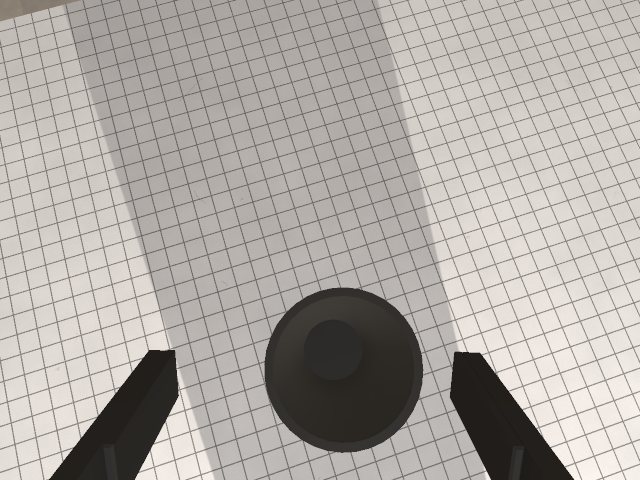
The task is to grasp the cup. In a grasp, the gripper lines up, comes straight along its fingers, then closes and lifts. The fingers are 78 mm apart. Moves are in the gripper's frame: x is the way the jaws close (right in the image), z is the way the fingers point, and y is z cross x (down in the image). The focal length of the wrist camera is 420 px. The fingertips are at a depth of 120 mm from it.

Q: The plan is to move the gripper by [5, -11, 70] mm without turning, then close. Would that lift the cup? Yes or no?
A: No

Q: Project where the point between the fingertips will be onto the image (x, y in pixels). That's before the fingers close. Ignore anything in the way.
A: [326, 263]
